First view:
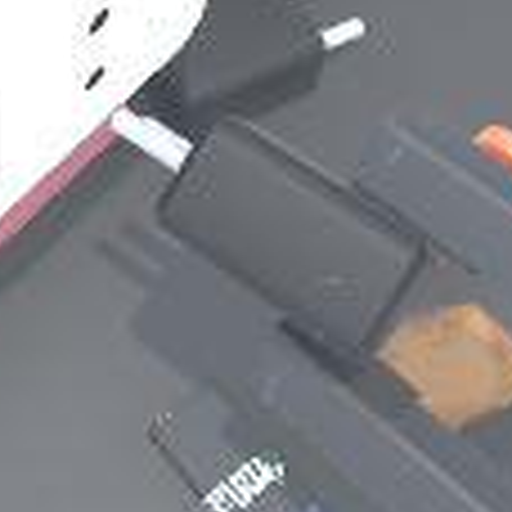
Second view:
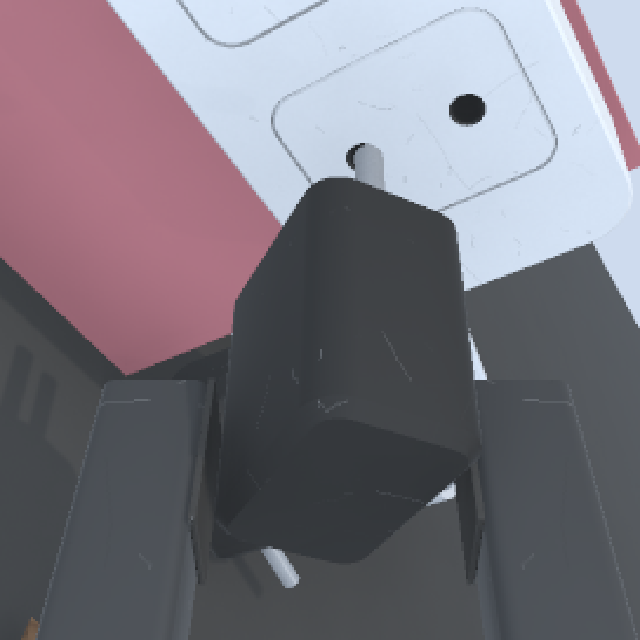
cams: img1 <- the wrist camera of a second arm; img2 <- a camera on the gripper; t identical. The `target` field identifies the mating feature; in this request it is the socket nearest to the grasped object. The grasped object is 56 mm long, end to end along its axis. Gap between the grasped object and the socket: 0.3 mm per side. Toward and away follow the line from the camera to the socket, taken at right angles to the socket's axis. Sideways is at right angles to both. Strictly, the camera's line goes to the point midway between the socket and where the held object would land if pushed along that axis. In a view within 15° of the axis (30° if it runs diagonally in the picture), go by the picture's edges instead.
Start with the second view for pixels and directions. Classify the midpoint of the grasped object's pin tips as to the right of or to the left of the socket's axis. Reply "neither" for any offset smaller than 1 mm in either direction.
left
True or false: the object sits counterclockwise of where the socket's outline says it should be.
True.
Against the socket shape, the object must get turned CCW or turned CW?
CW
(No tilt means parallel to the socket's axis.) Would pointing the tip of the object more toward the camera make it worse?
Yes
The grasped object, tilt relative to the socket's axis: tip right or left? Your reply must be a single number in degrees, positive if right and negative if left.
-2.7
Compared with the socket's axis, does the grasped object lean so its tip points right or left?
left
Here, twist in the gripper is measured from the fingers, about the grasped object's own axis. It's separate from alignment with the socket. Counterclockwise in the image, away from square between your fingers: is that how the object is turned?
No
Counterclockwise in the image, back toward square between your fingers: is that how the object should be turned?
Yes
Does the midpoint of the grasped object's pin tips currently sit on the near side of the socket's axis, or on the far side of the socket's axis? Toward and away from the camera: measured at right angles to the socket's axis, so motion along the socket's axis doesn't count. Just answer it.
far side
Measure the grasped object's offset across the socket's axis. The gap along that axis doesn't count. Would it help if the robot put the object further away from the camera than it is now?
No
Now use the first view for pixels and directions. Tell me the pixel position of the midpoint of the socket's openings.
(97, 50)
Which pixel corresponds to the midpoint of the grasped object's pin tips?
(128, 119)
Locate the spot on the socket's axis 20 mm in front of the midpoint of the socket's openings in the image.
(182, 117)
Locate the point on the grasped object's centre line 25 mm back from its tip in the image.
(244, 197)
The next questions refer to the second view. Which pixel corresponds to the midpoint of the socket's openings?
(414, 134)
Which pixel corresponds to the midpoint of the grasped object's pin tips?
(340, 195)
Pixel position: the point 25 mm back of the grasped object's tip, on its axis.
(340, 311)
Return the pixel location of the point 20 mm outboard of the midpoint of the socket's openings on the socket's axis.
(415, 208)
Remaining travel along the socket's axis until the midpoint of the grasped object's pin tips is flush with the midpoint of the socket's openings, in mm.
9.0 mm
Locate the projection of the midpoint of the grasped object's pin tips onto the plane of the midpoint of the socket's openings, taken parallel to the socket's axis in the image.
(342, 163)
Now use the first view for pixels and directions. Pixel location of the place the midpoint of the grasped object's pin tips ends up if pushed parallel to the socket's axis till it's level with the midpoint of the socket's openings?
(91, 90)
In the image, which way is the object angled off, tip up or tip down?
Tip down
